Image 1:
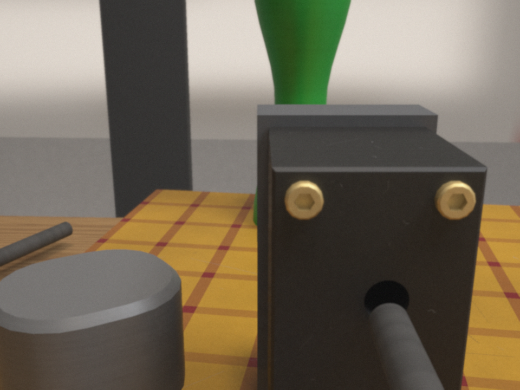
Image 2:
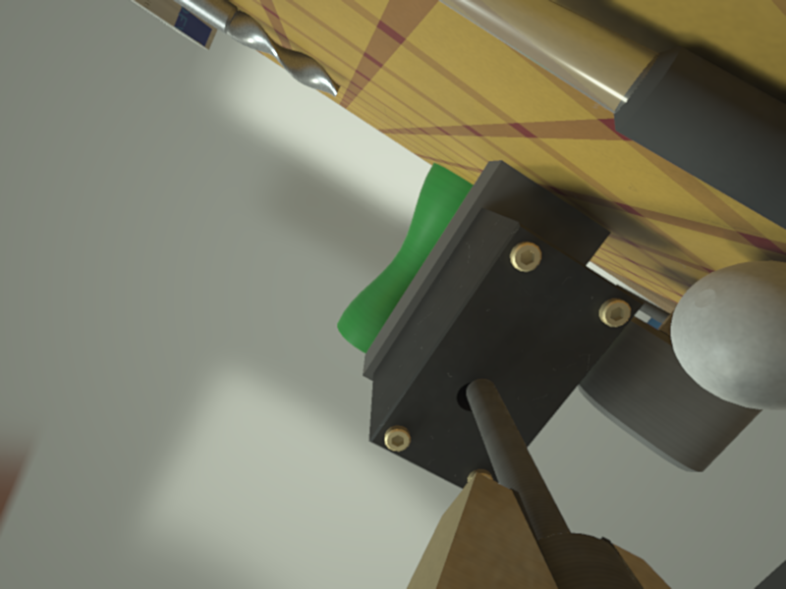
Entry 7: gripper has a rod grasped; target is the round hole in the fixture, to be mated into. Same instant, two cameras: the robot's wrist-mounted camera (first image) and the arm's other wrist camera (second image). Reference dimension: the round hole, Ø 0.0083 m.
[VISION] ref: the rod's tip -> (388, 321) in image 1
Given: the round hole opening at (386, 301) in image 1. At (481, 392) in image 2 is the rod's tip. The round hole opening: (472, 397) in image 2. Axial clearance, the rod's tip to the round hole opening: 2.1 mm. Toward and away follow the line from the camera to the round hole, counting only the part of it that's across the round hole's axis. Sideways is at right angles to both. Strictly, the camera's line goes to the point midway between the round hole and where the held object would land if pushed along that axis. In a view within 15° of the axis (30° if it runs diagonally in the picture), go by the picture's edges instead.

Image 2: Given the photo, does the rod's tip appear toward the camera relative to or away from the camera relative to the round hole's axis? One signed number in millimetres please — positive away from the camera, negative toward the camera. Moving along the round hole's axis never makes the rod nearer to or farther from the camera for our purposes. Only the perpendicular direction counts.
-1.8
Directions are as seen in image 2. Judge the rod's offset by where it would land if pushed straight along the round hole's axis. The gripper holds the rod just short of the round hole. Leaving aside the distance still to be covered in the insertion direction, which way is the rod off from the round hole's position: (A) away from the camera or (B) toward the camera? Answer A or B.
B
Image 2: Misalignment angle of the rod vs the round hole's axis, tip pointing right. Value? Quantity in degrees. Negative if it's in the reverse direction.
0
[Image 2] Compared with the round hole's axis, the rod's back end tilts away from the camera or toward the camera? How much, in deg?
0 degrees
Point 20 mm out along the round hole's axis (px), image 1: (414, 363)
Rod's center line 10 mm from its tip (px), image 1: (401, 352)
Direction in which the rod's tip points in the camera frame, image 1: [0.00, -0.30, 0.95]
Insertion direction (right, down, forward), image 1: [0.00, -0.29, 0.96]
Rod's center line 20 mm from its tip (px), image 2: (503, 441)
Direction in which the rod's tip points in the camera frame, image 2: [-0.01, -0.28, 0.96]
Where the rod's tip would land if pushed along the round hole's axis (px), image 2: (479, 387)
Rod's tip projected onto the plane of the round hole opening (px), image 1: (385, 315)
